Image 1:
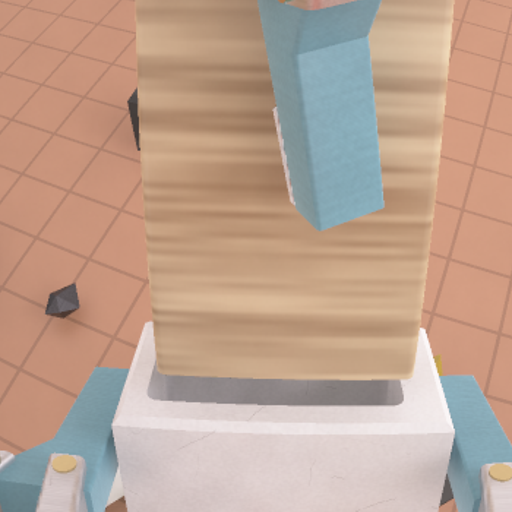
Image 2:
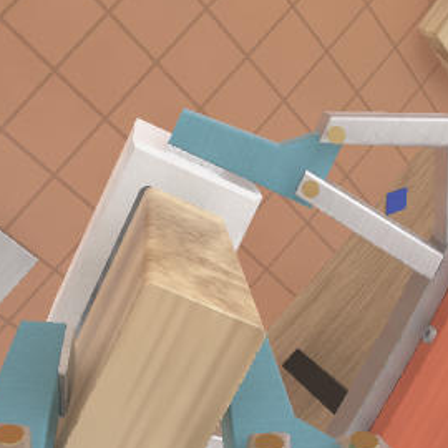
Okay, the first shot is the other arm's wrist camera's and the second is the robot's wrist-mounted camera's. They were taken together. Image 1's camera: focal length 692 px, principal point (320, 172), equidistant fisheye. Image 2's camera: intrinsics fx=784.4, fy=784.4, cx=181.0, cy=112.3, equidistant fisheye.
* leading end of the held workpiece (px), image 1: (285, 348)
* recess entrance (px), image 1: (275, 370)
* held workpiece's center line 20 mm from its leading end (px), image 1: (287, 259)
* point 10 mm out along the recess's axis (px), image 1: (276, 329)
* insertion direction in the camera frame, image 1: [-0.04, 0.93, 0.35]
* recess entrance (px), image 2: (142, 288)
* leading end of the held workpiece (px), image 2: (145, 289)
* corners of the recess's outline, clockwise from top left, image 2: (143, 182), (224, 218), (142, 385), (64, 352)
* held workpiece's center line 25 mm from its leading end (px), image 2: (145, 327)
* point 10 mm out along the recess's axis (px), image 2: (141, 301)
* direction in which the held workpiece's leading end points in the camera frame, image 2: [-0.04, -0.10, 0.99]
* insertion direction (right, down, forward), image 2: [-0.03, -0.10, 0.99]
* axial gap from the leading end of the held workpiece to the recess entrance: 5.7 mm
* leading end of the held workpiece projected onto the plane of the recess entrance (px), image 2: (146, 282)
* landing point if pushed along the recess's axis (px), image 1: (285, 371)
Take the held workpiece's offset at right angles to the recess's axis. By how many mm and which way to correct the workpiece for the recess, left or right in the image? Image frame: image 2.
0.8 mm left
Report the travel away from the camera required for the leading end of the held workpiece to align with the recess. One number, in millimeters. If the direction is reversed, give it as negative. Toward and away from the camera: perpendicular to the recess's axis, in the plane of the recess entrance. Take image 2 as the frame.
1.7
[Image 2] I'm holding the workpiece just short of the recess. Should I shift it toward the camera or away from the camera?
I should shift it away from the camera.
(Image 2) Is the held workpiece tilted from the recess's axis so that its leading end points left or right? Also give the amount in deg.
0°
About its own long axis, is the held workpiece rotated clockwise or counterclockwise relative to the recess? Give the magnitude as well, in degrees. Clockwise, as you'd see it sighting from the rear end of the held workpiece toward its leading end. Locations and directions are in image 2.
0°
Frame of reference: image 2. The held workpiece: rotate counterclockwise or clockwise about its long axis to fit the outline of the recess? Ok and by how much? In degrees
0°
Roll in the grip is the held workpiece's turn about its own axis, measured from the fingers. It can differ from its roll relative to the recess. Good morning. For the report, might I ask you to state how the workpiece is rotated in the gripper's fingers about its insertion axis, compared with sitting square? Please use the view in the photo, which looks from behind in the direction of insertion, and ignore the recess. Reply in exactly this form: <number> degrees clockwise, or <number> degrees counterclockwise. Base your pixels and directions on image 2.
22 degrees clockwise
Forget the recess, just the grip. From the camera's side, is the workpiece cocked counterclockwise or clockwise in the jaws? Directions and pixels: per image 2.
clockwise
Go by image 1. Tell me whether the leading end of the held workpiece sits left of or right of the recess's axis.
right
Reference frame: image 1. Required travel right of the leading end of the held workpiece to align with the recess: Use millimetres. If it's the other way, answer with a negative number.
-1.9
